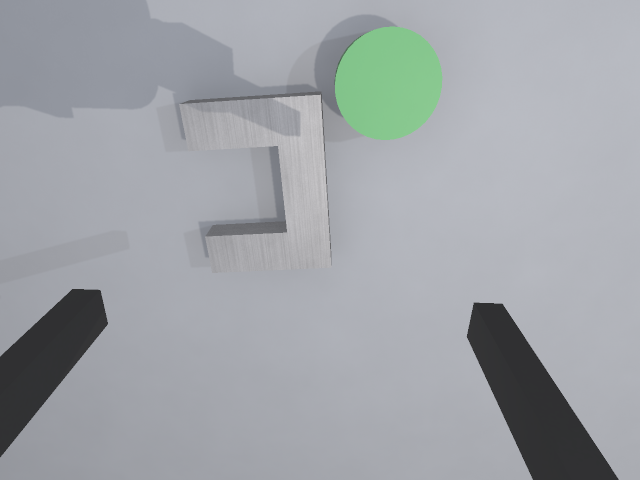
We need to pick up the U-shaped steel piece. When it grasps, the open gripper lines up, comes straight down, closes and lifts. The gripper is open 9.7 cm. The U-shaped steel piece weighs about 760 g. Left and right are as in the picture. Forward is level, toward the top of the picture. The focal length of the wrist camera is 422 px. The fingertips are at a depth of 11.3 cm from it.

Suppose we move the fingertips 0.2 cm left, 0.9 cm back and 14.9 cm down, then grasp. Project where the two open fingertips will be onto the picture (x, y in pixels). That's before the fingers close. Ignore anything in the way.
[227, 178] and [389, 183]

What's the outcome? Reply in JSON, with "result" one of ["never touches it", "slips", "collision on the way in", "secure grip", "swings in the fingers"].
{"result": "secure grip"}
